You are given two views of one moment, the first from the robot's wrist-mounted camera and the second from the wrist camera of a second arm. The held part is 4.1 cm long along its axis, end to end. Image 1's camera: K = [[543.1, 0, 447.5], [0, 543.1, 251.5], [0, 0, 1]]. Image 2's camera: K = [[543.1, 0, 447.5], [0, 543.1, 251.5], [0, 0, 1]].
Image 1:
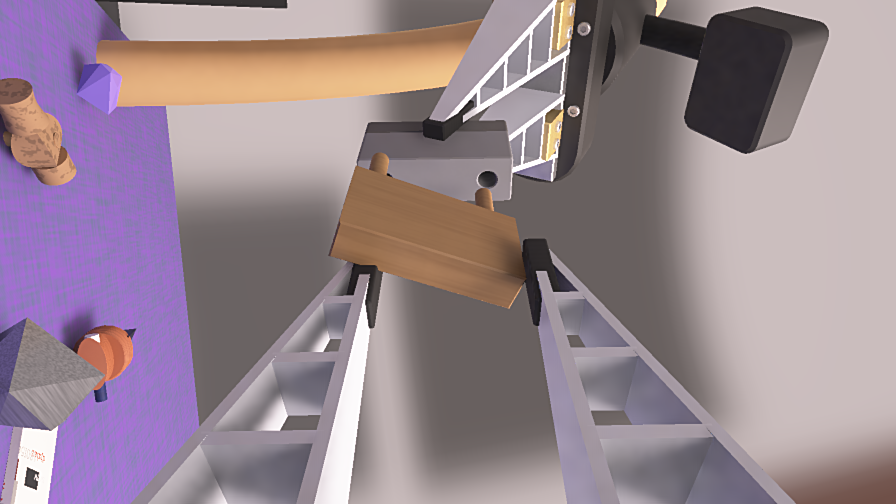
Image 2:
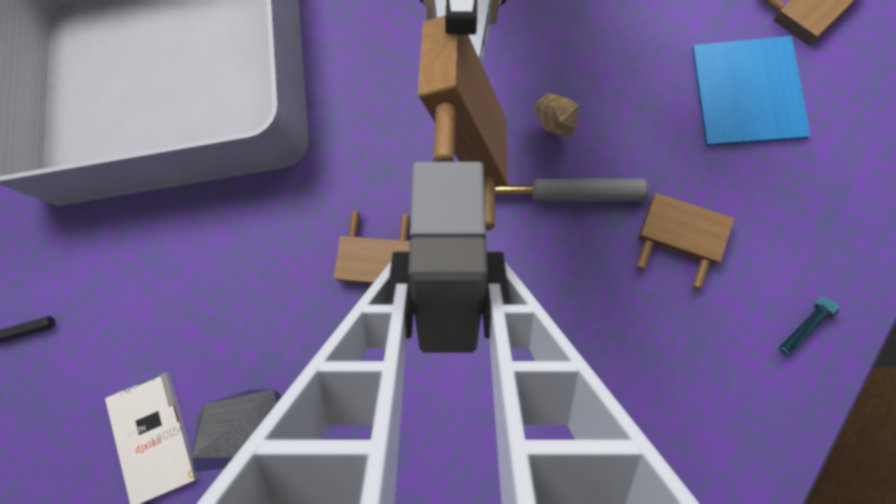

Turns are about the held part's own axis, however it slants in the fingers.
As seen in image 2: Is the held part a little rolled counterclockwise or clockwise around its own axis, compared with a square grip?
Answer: counterclockwise
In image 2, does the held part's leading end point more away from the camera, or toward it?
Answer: toward
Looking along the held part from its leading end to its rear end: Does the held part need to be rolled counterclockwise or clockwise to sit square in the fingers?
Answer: clockwise
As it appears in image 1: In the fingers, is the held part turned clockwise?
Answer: yes
